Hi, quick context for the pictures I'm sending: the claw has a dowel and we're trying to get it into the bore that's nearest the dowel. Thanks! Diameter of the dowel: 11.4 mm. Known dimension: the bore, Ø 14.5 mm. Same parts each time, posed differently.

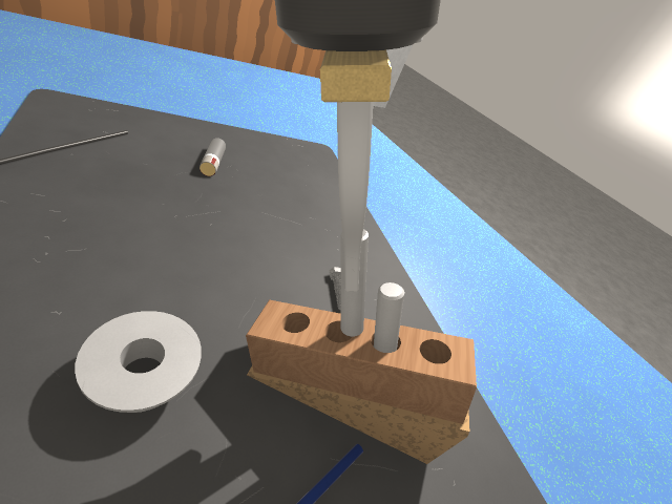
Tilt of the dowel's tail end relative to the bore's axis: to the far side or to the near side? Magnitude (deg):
0 degrees
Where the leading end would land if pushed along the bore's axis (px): (352,329)
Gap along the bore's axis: 0 mm

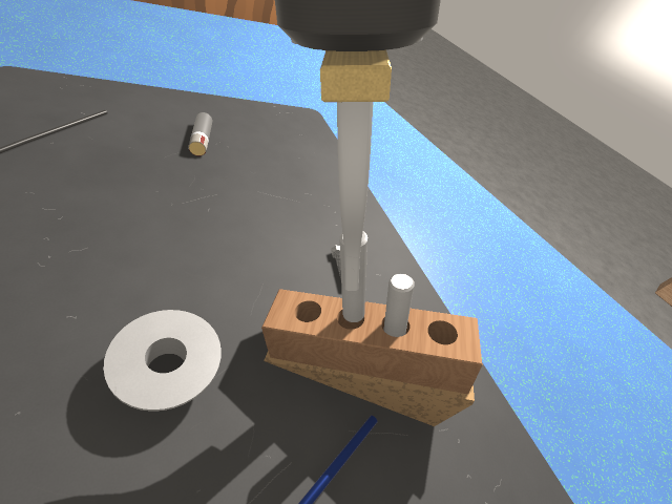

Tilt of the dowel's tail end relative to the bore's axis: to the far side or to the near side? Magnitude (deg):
Near side, 5 degrees
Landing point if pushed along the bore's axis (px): (353,316)
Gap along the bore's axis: 2 mm

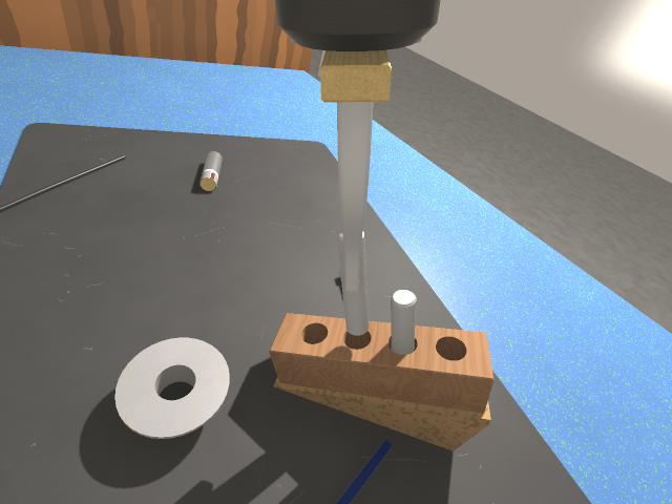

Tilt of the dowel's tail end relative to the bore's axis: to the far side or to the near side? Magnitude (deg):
Far side, 2 degrees
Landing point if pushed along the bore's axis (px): (358,339)
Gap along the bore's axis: 9 mm
